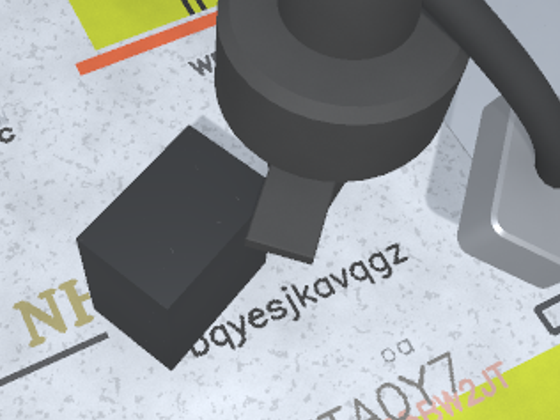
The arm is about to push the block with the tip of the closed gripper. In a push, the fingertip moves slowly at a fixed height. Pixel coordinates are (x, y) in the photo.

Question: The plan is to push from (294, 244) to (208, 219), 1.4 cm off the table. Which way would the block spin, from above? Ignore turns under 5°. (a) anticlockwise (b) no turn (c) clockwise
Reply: a
